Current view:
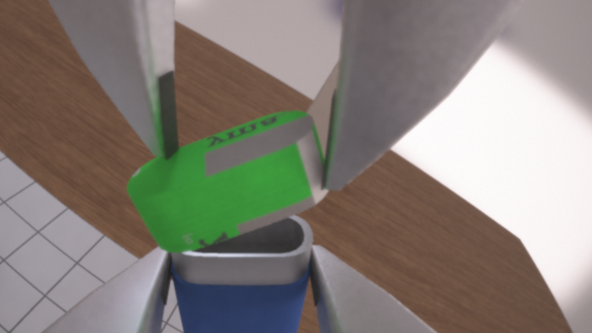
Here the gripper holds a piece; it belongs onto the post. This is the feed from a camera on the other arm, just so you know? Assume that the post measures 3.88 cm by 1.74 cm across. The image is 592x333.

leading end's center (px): (240, 207)
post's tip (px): (240, 233)
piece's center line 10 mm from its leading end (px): (225, 170)
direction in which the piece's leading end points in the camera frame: [0.33, 0.88, 0.34]
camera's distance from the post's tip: 9.7 cm
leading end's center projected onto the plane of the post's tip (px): (240, 255)
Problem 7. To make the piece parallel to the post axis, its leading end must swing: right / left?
left
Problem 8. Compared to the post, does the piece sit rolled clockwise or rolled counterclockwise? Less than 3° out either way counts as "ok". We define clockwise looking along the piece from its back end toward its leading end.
counterclockwise
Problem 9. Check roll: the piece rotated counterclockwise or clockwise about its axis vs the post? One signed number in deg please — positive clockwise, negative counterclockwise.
-7.6
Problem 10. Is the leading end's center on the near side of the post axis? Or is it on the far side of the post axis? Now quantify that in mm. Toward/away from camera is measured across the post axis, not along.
8.1 mm to the near side
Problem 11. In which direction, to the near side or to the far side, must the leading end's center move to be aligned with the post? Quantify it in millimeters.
8.1 mm to the far side
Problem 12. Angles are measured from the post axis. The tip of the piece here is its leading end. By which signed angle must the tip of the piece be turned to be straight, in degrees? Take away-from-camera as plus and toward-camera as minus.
+4.9°
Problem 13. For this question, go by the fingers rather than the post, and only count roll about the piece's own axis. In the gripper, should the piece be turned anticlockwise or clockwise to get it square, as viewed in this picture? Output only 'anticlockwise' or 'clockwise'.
clockwise
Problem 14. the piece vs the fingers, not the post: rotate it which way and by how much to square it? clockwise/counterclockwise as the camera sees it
clockwise, 27.2°
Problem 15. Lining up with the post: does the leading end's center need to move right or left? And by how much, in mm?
0.0 mm
